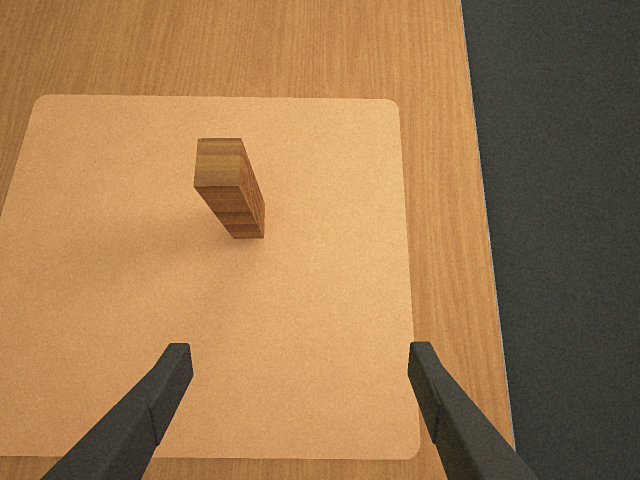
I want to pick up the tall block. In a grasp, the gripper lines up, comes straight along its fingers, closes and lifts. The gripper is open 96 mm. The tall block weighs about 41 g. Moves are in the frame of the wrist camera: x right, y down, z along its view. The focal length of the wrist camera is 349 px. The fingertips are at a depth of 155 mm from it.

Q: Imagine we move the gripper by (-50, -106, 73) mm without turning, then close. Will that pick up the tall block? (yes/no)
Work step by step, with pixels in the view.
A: Open fingertips: (157, 158) and (304, 158)
Their height above the table: 63 mm
Way in: clear.
The fingers overlap it by 44 mm from their tips.
Width at the pads: 24 mm
Once gripped, the pads press on it head-on.
Weight: about 41 g
Center of mass: (236, 197)
The pads can hold that.
Answer: yes

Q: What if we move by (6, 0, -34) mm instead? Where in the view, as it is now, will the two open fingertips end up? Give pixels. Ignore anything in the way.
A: (172, 393) and (448, 391)

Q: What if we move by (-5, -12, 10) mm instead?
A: (189, 326) and (392, 325)

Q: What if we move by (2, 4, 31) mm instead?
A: (217, 347) and (397, 346)

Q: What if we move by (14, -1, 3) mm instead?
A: (225, 356) and (437, 355)

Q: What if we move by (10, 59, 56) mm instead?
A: (242, 425) and (401, 424)
